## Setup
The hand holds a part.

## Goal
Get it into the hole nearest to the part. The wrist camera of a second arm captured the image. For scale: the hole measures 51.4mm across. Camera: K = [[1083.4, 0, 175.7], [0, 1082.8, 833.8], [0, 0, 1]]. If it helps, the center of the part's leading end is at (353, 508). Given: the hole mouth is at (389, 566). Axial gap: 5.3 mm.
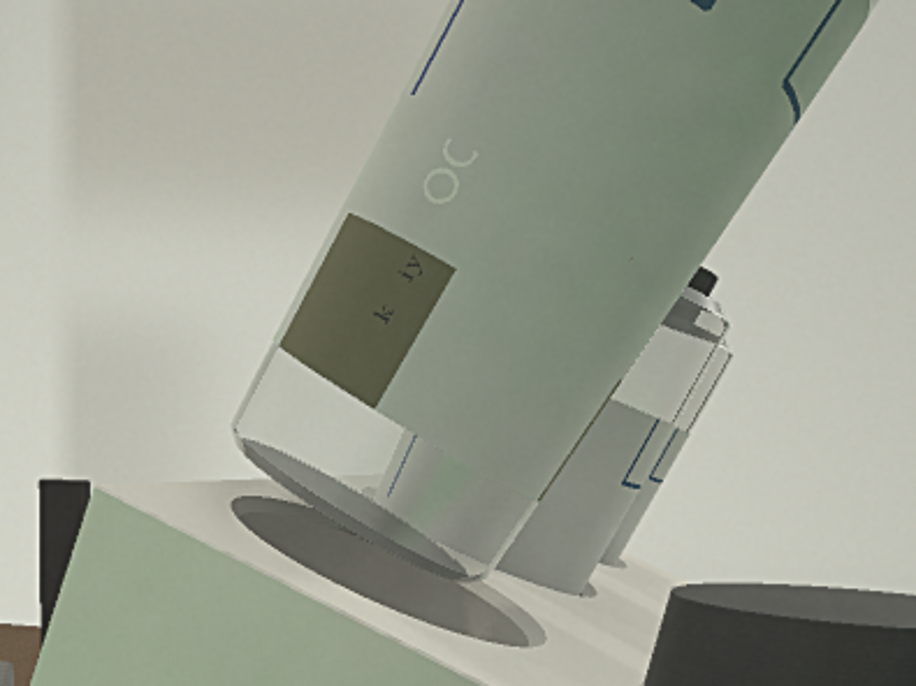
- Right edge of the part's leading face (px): (470, 579)
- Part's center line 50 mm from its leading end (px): (539, 198)
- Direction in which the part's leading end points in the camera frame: [-0.47, 0.77, 0.44]
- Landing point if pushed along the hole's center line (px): (340, 538)
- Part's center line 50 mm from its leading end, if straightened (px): (500, 177)
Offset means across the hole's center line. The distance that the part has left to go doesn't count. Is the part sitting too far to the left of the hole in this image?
Yes
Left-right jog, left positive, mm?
-9.2 mm
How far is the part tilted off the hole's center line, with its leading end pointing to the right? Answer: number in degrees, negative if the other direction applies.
-7
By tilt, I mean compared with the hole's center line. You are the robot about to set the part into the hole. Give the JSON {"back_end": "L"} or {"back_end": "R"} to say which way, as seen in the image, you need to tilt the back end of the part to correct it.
{"back_end": "L"}
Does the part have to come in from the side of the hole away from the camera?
Yes
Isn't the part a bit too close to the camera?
No
